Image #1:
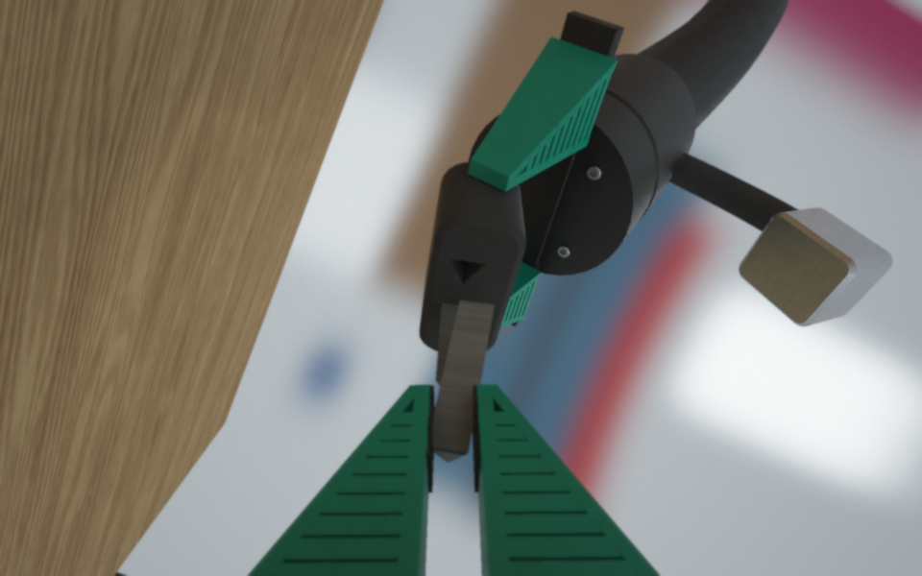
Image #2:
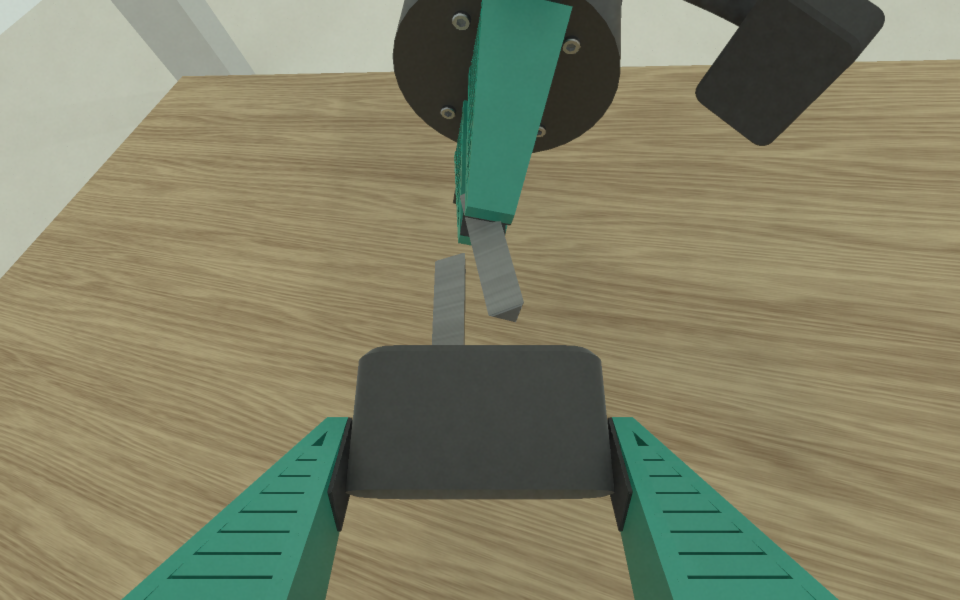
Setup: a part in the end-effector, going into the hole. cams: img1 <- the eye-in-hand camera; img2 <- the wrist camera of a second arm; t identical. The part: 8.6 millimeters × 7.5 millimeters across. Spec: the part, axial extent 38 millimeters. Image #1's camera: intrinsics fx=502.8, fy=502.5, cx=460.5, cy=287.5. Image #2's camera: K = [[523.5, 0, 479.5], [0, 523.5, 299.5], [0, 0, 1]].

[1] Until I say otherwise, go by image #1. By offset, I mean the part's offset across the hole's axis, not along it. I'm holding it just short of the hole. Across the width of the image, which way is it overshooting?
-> To the right.
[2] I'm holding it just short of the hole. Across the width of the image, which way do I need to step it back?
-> To the left.
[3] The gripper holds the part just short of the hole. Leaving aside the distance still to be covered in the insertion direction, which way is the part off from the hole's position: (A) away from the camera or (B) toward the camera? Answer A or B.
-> A
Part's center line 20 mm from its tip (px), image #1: (463, 377)
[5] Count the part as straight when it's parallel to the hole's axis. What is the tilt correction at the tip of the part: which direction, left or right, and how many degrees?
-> Left, 8.8°
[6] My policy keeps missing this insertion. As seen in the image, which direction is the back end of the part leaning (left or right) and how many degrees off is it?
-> Left, 8.8 degrees
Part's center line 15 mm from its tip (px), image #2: (496, 262)
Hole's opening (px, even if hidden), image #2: (523, 363)
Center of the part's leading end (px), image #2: (509, 315)
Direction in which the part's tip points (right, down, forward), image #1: [0.18, -0.77, 0.61]
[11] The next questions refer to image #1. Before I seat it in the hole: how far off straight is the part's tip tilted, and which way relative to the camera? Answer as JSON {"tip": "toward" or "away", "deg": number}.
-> {"tip": "toward", "deg": 10.1}
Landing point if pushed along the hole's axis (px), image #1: (477, 280)
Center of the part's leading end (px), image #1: (477, 307)
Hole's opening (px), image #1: (465, 269)
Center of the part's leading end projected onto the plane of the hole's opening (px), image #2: (511, 358)
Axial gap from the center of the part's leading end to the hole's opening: 10.4 mm
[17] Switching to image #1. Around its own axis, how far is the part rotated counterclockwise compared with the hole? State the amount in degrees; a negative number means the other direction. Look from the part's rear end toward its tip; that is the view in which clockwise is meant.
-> 9.3
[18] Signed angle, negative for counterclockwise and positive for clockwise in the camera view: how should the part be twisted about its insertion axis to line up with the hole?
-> 9.3°
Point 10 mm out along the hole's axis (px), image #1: (464, 295)
